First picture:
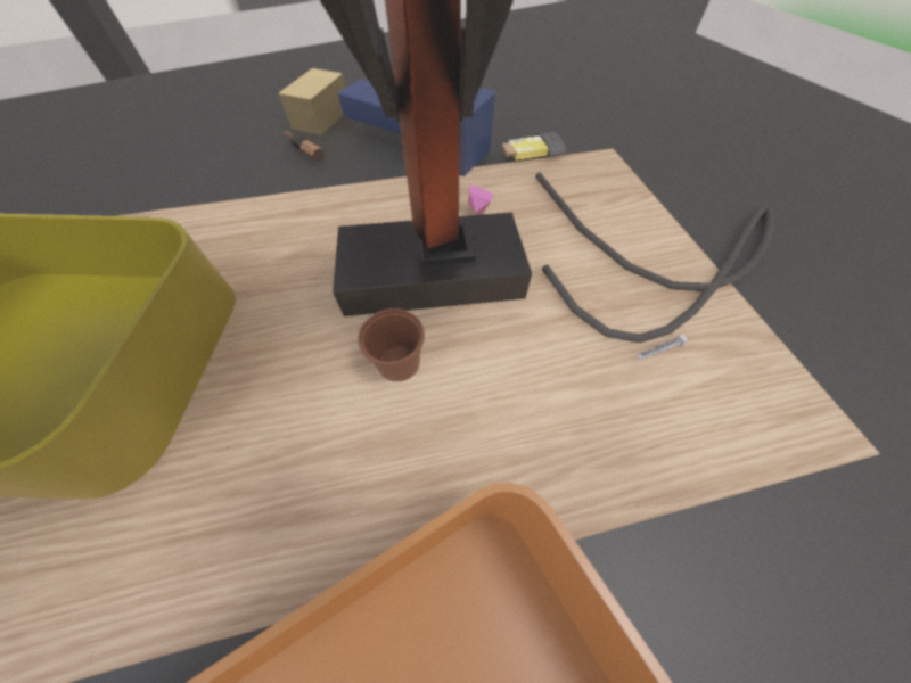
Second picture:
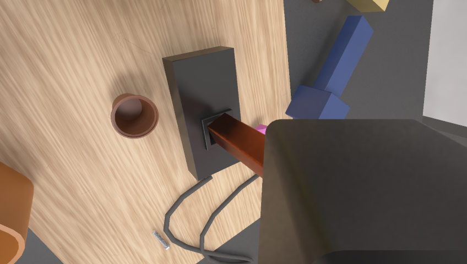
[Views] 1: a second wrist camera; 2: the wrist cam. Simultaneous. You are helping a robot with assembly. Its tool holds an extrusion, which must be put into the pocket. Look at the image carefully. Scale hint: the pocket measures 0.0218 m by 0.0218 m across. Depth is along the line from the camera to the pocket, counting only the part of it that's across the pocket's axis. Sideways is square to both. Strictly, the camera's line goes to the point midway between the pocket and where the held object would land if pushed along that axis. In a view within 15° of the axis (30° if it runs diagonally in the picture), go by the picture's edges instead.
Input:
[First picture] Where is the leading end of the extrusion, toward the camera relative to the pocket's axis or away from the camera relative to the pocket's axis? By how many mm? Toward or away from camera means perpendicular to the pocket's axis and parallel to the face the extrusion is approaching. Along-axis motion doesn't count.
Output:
Toward, 3.2 mm
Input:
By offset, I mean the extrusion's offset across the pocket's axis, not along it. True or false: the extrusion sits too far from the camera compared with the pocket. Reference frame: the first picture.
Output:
False
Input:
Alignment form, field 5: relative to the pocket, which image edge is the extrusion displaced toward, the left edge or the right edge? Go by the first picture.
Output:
Left edge
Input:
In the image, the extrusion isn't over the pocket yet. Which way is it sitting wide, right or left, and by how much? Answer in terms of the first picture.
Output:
Left, 6.0 mm
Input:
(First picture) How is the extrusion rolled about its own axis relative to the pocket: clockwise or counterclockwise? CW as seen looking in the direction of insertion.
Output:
Counterclockwise
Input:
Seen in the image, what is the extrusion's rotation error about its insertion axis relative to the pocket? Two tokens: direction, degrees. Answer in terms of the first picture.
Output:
anticlockwise 19.6
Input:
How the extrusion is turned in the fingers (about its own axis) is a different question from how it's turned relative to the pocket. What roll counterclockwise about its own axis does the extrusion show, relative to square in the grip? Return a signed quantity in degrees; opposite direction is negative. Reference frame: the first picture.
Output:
26.8
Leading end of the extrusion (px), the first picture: (435, 232)
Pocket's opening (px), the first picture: (446, 239)
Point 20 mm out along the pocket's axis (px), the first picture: (445, 209)
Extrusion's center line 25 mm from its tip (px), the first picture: (433, 191)
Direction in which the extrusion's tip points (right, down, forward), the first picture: [0.00, 0.54, 0.84]
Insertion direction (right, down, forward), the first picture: [0.00, 0.54, 0.84]
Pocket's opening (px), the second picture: (220, 130)
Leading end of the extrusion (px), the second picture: (221, 128)
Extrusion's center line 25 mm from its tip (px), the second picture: (237, 139)
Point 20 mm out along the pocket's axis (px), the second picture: (232, 138)
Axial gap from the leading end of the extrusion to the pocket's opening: 8.0 mm
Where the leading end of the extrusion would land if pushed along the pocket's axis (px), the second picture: (216, 125)
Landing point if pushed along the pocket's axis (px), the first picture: (436, 243)
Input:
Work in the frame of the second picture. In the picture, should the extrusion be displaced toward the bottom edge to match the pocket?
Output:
Yes
